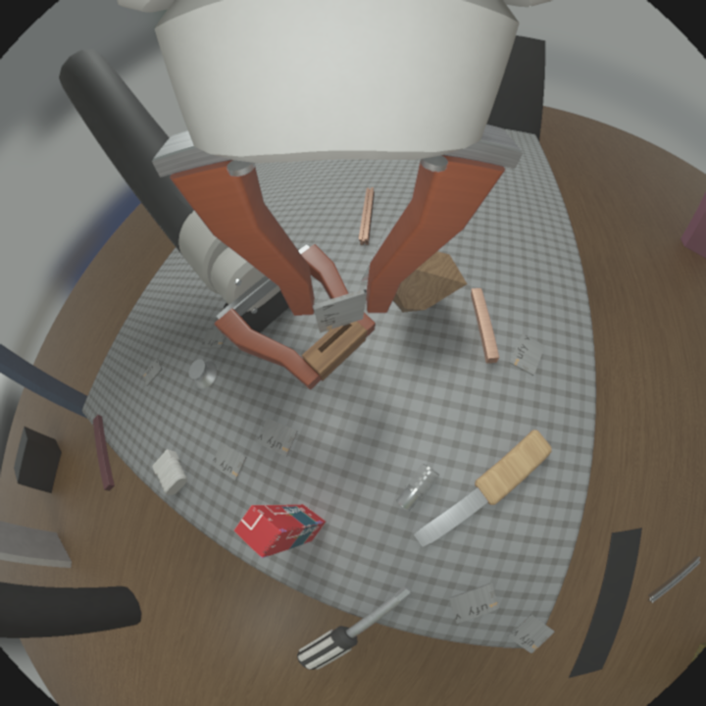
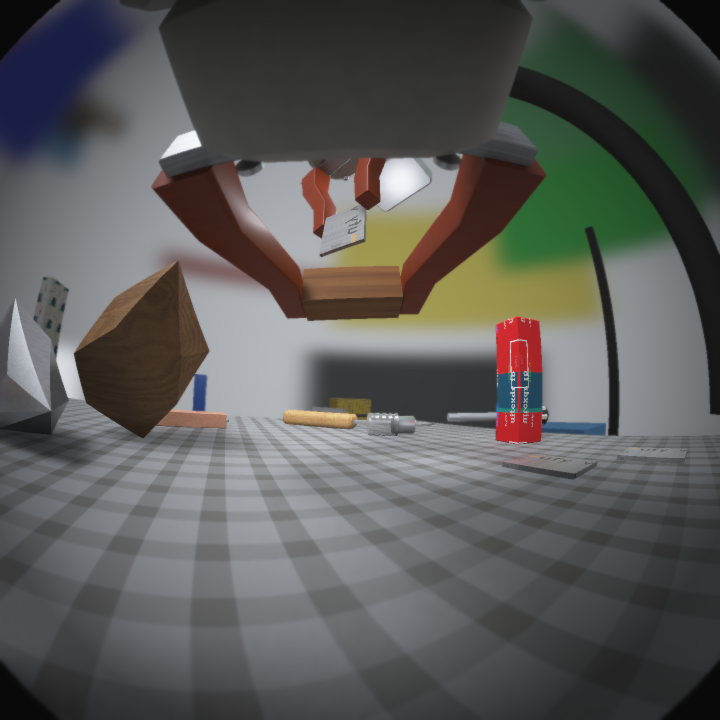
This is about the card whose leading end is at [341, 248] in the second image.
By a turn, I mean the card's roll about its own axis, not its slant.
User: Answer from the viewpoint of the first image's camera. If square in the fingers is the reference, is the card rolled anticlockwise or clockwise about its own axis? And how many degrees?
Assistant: Anticlockwise, 17 degrees

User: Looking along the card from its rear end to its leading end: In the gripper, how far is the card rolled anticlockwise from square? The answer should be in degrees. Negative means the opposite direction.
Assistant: 17

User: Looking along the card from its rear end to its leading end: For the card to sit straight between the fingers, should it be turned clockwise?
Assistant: Yes

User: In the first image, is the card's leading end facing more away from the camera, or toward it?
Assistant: Away
